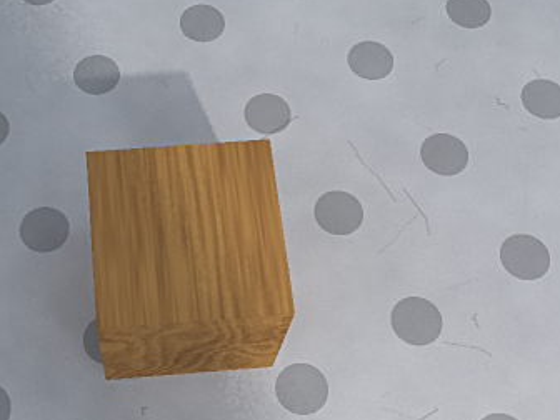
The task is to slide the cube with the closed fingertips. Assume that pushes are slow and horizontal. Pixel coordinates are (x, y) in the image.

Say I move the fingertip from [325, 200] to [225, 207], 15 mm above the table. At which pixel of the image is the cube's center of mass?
[184, 264]

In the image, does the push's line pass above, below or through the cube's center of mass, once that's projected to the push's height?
Above it

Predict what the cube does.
It slides, and turns counterclockwise by about 20° (seen from above).
